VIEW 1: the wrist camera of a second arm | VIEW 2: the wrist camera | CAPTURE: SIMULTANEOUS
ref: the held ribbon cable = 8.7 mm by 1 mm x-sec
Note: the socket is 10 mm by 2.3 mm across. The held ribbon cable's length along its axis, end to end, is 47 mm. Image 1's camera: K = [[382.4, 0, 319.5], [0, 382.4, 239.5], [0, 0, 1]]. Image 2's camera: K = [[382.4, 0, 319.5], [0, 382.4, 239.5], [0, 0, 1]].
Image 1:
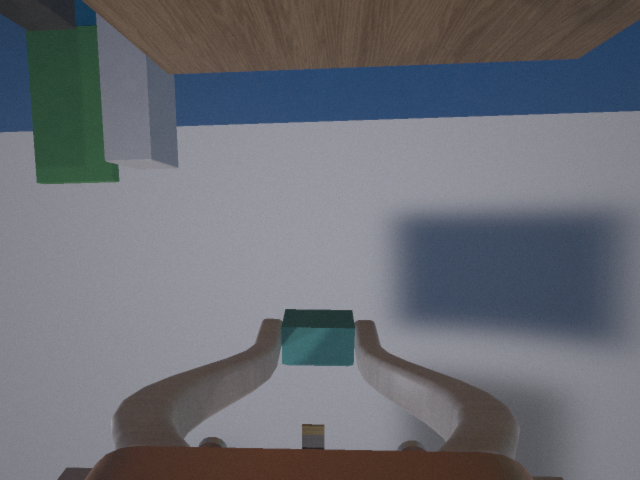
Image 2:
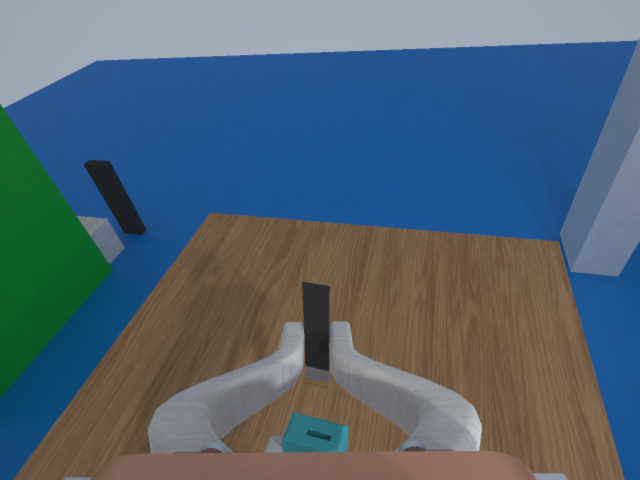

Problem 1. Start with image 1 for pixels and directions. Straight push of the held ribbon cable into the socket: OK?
Yes. It's lined up and straight, so slide it straight in.

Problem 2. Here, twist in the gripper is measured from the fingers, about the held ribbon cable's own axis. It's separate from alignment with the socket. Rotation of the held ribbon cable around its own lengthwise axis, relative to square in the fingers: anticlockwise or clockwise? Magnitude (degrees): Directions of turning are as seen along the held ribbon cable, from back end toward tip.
16.5° clockwise
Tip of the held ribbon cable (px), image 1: (313, 425)
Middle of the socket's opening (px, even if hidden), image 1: (313, 360)
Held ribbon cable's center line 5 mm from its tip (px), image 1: (313, 435)
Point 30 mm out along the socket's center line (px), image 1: (313, 428)
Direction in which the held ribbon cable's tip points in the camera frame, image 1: [0.01, -0.96, -0.29]
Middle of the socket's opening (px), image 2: (318, 434)
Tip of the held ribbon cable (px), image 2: (317, 386)
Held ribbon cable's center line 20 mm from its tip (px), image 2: (316, 347)
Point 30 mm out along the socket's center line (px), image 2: (317, 384)
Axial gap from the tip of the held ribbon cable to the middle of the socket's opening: 28.7 mm
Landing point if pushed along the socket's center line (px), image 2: (318, 434)
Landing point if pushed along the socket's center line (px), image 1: (313, 360)

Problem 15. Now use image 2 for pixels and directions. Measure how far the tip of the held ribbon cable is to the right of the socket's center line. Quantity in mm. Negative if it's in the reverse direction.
0.1
